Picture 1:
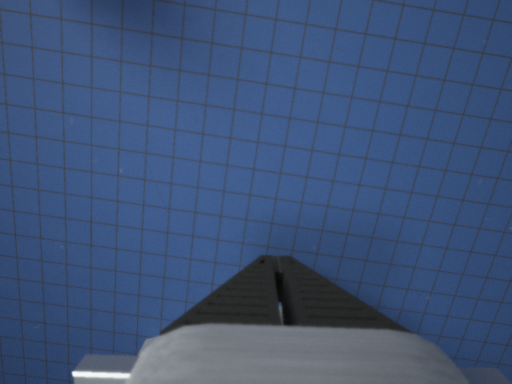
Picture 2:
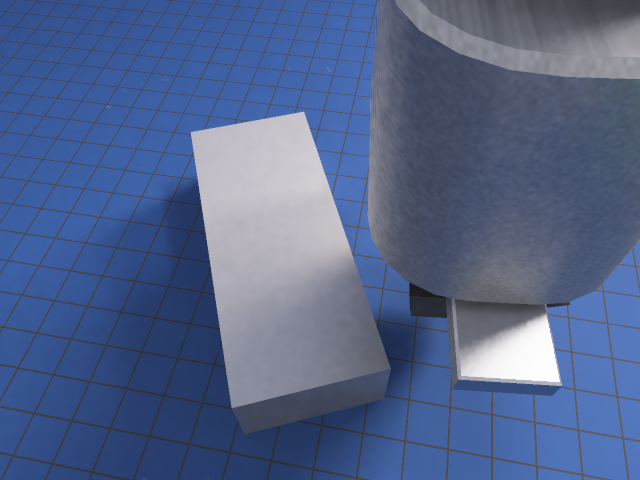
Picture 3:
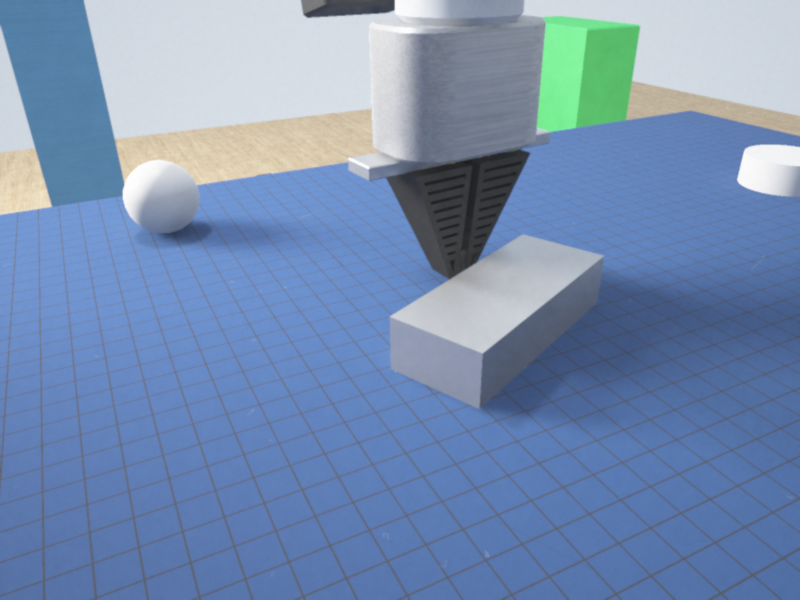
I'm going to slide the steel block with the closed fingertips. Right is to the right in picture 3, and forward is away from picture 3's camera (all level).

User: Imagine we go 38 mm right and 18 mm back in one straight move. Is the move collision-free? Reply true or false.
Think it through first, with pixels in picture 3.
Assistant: Path of the gripper's tip: (451, 271) to (533, 286)
Height above the table: 7 mm to 7 mm
After 12 mm, a finger hits the steel block at (511, 242).
Answer: false
